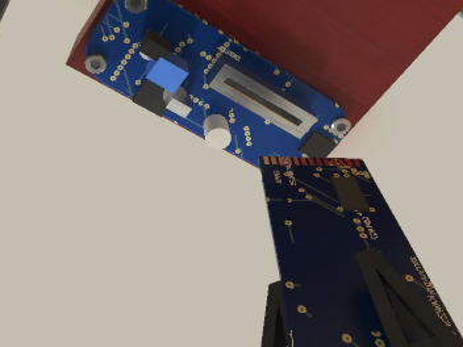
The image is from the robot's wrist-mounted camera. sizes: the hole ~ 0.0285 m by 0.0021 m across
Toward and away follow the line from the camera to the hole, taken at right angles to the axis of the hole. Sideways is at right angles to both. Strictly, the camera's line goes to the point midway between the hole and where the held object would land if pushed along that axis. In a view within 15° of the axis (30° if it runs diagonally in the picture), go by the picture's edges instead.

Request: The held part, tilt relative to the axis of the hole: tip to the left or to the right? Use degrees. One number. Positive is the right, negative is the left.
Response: +4

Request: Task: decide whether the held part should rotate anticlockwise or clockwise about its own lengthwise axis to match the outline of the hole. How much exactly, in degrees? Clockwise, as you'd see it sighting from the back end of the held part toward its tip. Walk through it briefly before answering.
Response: Across its tip, its midline runs from [258, 158] to [361, 160]
Matched to the hole, that would run from [268, 133] to [349, 184]
So it's rolled about 34° anticlockwise
So: Clockwise, 34°

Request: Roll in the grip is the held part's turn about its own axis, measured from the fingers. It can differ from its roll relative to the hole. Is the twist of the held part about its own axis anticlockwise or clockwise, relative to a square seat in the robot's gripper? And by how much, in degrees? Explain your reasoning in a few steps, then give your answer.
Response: Across its tip, its midline runs from [258, 158] to [361, 160]
Square in the fingers, that would run from [263, 178] to [357, 139]
So it's rolled about 28° clockwise
So: Clockwise, 28°

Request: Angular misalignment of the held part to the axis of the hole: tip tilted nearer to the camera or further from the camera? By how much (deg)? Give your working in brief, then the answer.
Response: If it were straight, the held part would be seen about 41° from end-on
It's seen about 36° from end-on
Its back end leans 41 - 36 = 5° nearer to the camera, so its tip points further from the camera
So: Further, 5°

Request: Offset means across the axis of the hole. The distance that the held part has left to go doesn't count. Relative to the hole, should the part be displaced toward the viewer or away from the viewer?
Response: Toward the viewer

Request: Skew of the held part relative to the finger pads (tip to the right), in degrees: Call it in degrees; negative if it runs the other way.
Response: -1

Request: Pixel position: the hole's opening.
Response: [264, 102]

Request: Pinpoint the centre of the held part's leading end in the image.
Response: [309, 159]

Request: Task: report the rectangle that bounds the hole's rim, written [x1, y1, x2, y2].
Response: [223, 77, 303, 126]

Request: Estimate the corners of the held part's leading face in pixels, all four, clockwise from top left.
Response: [258, 155], [361, 157], [361, 163], [258, 160]

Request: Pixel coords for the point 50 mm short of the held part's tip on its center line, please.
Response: [372, 328]

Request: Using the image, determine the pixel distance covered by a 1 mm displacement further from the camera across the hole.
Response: 2.9

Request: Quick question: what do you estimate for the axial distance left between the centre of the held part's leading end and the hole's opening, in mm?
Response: 15.6 mm

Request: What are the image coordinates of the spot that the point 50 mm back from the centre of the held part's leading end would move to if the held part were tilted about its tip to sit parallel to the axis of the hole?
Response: [400, 341]

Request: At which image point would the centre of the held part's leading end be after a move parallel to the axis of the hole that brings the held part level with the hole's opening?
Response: [293, 127]
